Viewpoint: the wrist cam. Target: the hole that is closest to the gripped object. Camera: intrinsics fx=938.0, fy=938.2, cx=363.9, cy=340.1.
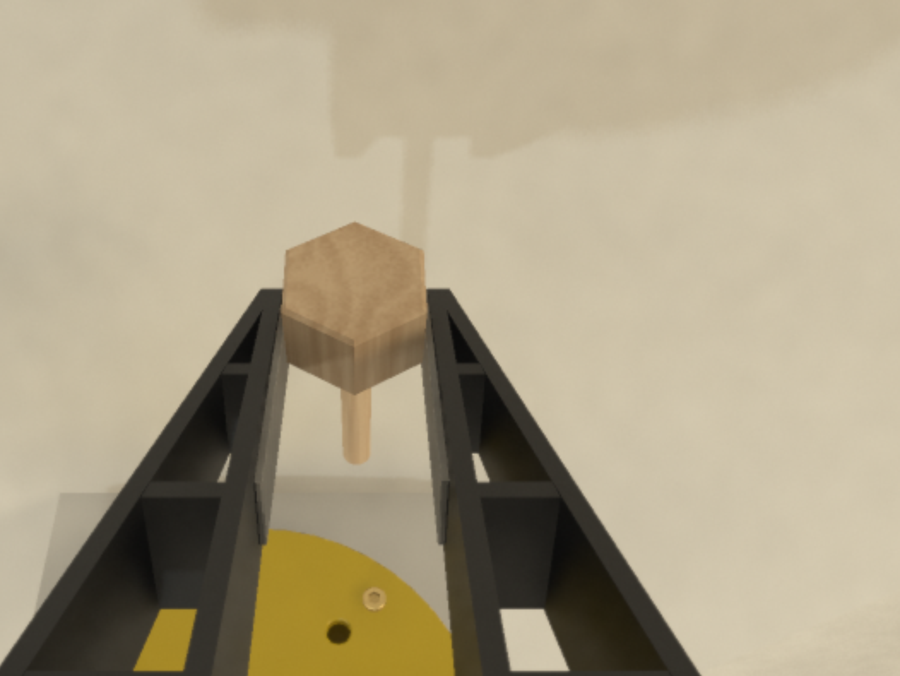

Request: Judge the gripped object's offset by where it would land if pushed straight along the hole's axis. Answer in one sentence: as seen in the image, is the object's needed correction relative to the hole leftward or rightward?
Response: Its needed correction is leftward.
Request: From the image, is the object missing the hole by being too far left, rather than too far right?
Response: No
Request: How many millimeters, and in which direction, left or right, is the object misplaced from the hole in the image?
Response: 4 mm, right
